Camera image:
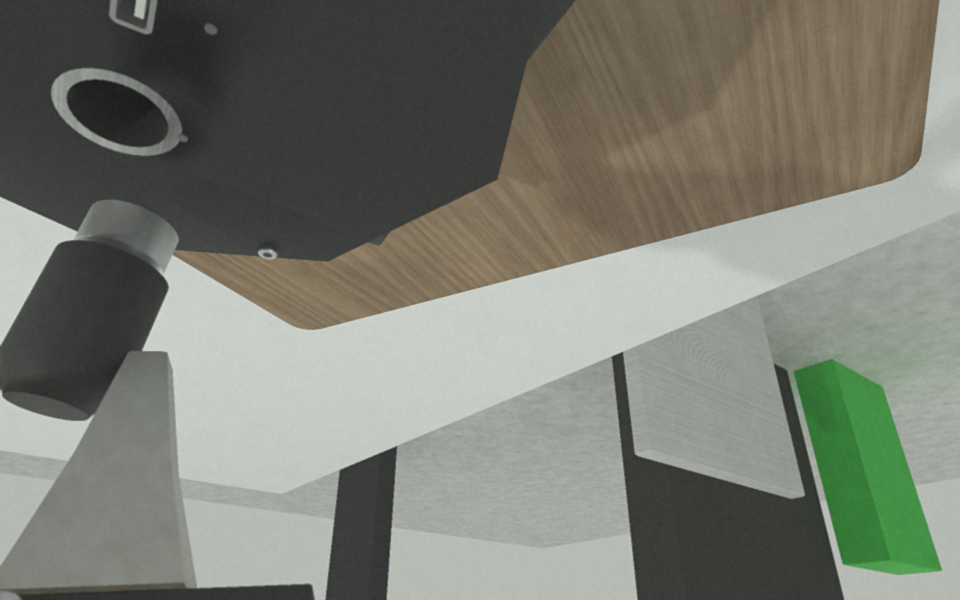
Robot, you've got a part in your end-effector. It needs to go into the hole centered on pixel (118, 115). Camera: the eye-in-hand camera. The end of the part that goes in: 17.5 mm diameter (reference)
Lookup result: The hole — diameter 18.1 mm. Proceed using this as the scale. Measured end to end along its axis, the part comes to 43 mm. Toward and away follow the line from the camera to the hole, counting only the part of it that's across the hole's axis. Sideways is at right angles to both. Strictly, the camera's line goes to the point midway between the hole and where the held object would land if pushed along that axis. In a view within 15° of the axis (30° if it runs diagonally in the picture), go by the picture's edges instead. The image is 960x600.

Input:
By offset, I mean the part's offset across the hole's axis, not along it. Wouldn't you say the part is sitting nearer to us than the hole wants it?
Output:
No
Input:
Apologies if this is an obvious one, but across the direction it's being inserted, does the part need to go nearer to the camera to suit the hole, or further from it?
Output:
nearer
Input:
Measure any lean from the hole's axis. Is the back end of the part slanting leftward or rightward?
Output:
It slants leftward.
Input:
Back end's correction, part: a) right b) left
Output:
a
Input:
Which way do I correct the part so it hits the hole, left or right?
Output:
left
